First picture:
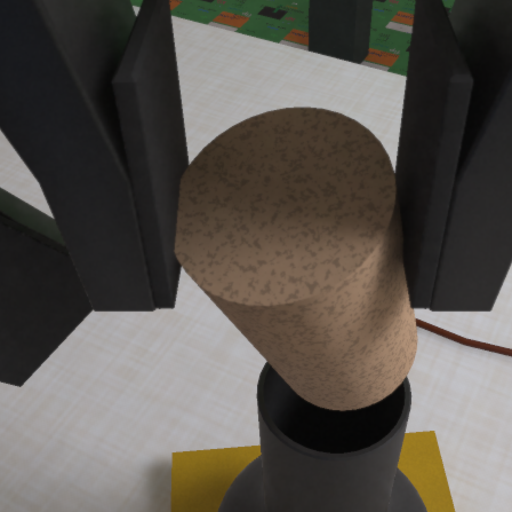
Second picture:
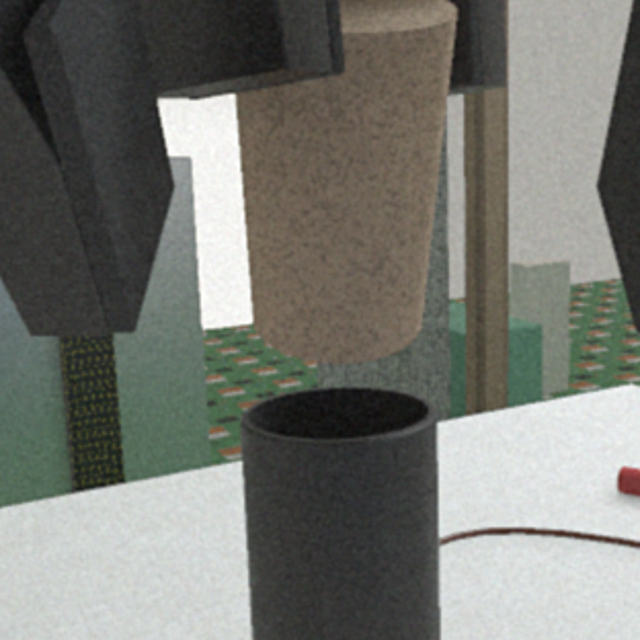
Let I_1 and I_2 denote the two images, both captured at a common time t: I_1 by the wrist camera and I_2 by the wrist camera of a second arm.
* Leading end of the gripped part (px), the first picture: [345, 341]
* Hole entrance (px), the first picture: [334, 389]
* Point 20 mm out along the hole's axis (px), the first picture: [338, 323]
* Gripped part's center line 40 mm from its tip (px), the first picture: [288, 221]
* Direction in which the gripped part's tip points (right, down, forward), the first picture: [0.25, 0.44, 0.86]
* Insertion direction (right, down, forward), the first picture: [0.00, 0.66, 0.75]
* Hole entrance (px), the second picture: [339, 411]
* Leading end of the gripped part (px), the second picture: [337, 317]
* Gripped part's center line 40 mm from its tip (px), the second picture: [342, 45]
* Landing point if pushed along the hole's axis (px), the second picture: [340, 407]
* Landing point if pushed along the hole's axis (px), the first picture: [341, 386]

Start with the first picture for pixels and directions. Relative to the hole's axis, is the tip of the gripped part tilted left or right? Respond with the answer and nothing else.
Right

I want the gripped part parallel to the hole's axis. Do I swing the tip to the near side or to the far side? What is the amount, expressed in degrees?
Near side, 16°

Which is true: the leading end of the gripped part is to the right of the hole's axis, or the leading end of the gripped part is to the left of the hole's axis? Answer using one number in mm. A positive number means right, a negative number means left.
1.4

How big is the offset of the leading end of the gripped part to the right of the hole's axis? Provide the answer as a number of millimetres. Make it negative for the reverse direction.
1.4

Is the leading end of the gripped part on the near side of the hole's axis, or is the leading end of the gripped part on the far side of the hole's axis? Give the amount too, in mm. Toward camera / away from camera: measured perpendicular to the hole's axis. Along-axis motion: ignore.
Far side, 1.0 mm

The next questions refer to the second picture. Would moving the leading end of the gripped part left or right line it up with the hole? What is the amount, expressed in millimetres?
Left, 0.3 mm

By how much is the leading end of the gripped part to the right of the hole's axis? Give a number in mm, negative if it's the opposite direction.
0.3
